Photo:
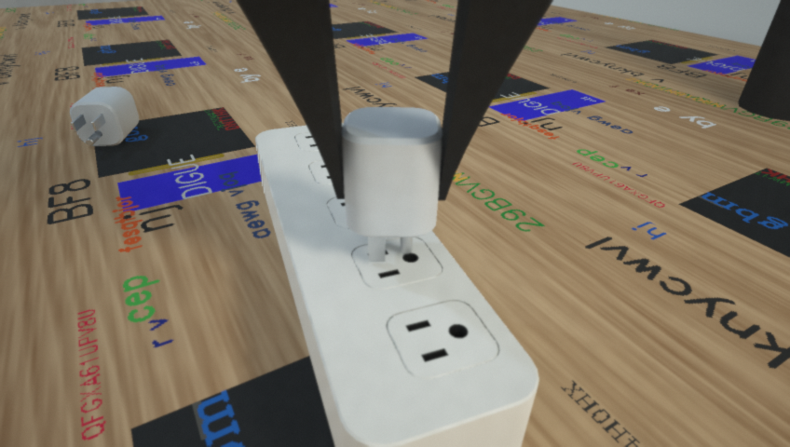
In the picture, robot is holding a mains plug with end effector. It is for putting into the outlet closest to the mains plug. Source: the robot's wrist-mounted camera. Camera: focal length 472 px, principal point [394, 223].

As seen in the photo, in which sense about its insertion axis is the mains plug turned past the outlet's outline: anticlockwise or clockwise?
clockwise

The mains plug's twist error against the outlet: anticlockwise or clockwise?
The twist error is clockwise.

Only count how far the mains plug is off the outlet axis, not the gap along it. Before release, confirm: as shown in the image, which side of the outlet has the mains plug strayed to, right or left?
Left

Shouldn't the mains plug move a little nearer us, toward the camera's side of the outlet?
Yes

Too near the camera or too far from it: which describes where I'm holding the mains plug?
Too far from it.

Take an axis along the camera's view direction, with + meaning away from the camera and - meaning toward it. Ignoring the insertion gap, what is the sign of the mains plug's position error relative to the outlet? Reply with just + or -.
+
